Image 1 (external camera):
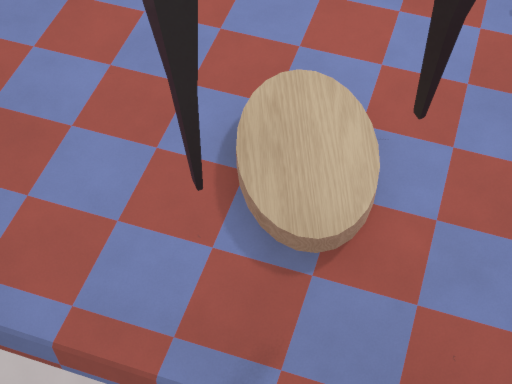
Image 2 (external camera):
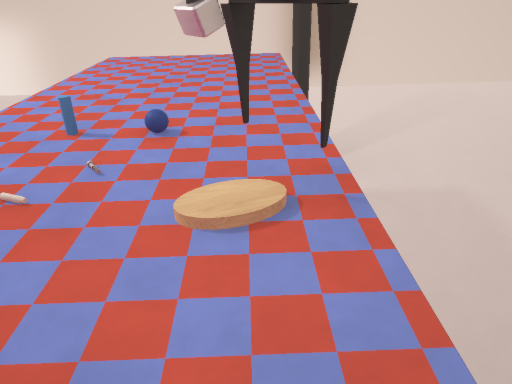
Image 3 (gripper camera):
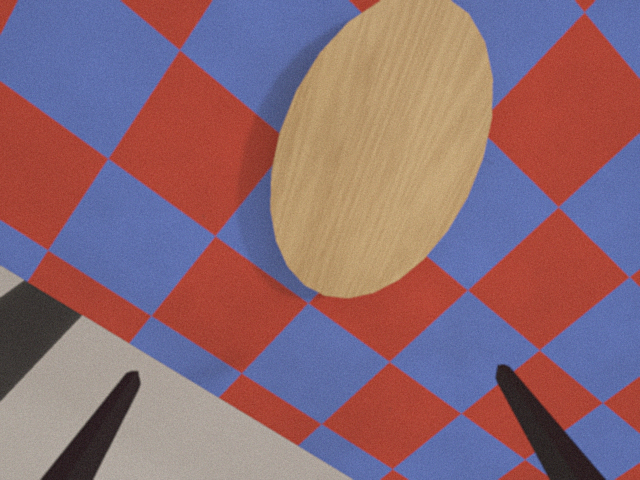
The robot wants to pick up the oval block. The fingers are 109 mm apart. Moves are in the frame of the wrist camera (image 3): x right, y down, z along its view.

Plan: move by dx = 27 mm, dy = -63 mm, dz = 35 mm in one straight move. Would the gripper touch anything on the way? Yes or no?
No
